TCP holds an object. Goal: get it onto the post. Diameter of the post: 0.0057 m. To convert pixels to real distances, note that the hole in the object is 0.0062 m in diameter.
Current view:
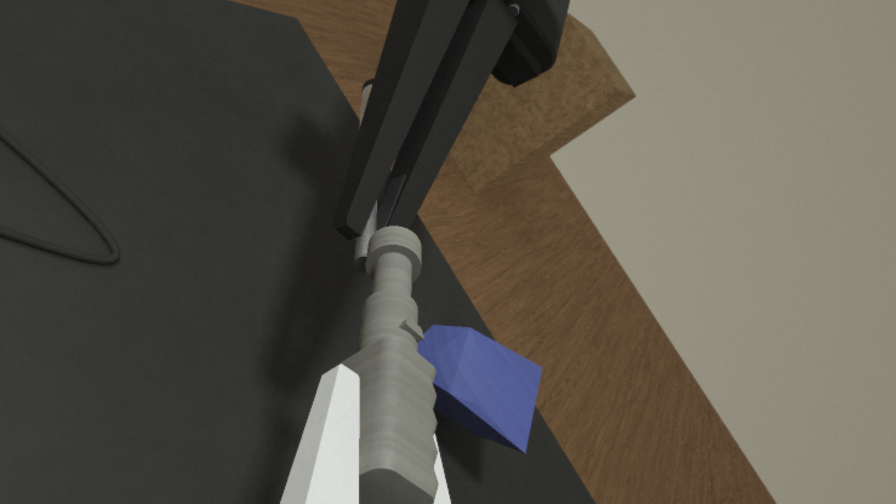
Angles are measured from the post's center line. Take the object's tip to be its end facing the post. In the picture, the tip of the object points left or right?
right

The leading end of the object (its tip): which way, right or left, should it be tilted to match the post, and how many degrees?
Left, 3°

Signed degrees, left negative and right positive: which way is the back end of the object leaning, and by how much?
-3°

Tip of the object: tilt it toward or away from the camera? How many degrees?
Toward, 3°

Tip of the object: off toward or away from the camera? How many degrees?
Away, 3°

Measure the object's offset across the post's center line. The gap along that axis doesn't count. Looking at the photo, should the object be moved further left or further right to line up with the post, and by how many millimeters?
Further left, 7.8 mm

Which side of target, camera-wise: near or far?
Near.
